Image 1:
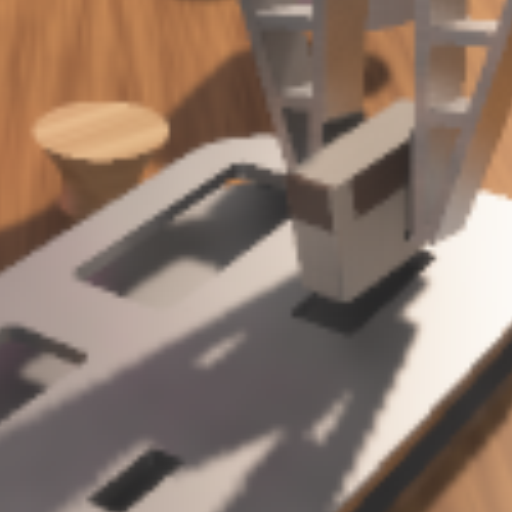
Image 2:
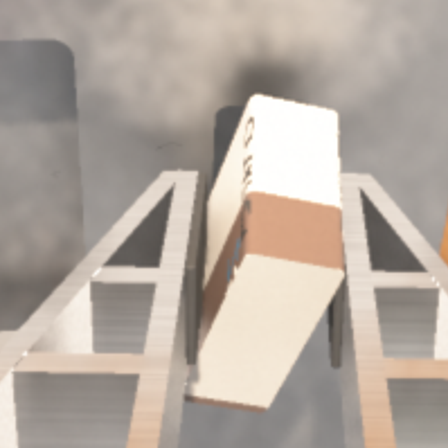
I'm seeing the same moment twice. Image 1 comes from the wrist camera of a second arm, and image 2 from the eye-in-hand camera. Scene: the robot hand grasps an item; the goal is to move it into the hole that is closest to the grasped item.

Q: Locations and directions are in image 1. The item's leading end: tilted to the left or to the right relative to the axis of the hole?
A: Right

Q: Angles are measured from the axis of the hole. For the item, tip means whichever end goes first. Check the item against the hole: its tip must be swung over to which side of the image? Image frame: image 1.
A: Left

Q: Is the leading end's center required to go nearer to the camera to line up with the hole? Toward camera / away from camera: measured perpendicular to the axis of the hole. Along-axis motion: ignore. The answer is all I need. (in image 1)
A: Yes

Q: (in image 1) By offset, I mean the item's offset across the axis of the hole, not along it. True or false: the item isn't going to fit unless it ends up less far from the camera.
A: True

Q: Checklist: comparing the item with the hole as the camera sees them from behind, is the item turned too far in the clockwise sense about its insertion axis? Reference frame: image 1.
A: Yes

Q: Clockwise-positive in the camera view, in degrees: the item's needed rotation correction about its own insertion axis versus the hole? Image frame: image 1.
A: -13°

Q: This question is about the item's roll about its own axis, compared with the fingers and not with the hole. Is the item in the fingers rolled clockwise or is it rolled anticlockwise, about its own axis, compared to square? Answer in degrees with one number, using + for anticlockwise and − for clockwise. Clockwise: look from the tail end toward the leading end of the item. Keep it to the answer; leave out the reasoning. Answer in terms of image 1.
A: -15

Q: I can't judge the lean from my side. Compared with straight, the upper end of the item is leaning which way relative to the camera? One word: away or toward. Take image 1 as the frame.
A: toward

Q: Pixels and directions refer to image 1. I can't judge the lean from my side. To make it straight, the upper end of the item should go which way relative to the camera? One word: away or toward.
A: away

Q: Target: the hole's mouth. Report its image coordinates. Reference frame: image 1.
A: (366, 284)

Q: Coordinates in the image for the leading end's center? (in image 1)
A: (381, 252)

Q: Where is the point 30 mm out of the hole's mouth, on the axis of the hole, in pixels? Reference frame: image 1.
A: (376, 127)

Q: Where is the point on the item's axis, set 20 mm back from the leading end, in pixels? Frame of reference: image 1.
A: (368, 152)

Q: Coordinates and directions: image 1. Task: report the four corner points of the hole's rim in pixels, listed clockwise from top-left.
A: (286, 314), (379, 236), (439, 255), (351, 336)

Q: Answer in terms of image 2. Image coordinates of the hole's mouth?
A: (258, 197)

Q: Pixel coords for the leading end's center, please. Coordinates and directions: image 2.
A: (260, 182)

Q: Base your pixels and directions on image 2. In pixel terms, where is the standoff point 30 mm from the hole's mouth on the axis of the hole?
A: (290, 397)

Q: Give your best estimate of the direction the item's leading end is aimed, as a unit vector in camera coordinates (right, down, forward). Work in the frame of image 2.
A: [0.01, -0.64, 0.77]

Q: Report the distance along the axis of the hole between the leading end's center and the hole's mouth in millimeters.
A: 3.3 mm

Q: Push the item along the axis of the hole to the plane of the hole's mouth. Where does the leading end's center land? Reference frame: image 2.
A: (257, 164)

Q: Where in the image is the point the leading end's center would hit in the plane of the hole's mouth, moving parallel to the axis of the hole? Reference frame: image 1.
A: (380, 268)
